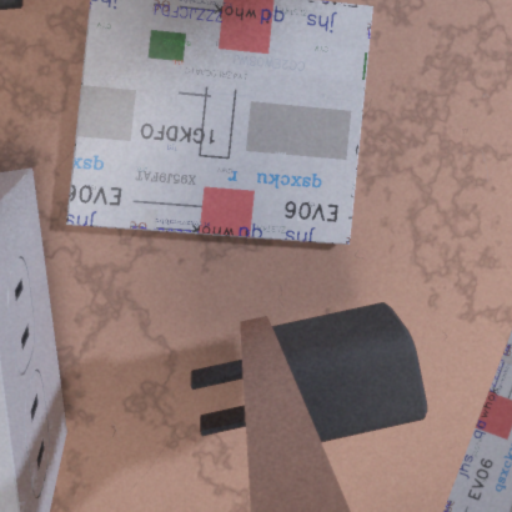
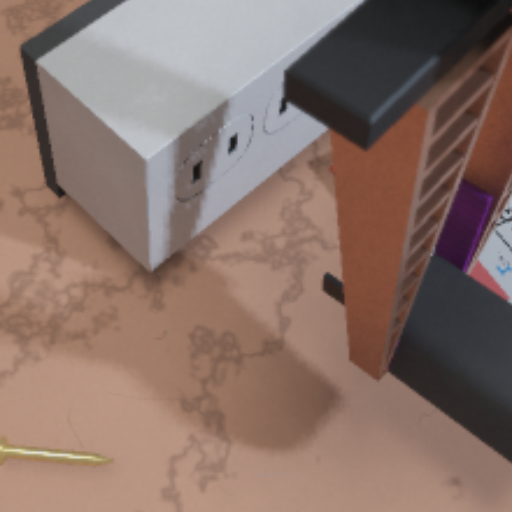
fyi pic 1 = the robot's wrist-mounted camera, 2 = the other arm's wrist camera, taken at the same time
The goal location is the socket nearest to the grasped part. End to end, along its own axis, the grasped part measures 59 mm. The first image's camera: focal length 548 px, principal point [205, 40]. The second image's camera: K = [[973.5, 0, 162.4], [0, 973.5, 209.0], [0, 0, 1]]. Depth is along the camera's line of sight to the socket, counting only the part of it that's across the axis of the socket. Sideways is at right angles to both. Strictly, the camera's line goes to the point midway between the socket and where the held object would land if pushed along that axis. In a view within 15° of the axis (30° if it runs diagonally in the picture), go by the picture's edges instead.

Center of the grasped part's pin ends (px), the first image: [195, 402]
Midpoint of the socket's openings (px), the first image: [37, 430]
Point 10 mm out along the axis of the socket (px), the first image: [75, 423]
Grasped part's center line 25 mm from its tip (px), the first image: [285, 383]
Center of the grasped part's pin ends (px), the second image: [340, 263]
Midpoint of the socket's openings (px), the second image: [215, 158]
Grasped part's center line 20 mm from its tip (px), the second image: [410, 312]
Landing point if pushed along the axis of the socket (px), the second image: [215, 155]
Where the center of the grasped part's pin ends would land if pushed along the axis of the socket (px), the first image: [36, 433]
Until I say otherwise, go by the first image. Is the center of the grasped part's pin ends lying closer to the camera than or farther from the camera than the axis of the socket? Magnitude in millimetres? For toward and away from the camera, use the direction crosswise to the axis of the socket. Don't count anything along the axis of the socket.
1.0 mm closer
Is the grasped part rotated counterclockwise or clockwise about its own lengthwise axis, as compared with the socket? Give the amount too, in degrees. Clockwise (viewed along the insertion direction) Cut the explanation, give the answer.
0°
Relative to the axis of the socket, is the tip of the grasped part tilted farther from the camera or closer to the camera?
Farther
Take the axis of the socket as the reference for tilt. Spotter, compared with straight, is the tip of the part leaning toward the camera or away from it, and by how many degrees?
Away from the camera, 6°
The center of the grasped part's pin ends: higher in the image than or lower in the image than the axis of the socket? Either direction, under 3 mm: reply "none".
none
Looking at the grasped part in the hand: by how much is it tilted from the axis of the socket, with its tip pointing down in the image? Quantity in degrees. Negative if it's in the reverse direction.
1
